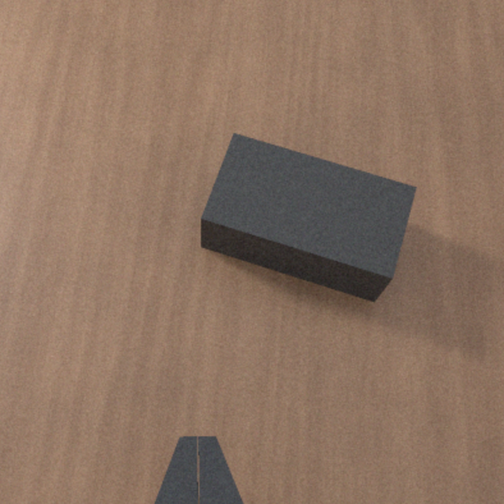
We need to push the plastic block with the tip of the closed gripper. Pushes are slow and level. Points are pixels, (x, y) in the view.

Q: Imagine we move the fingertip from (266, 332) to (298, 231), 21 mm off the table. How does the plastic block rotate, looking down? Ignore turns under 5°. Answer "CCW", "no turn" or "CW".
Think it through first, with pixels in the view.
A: In the view, it goes mostly up.
The center of mass is at (304, 218). Projected to the push's height, it's at (307, 210).
The push's line passes through the center of mass.
Pushing up, through the center of mass, slides it with almost no turn.
Answer: no turn
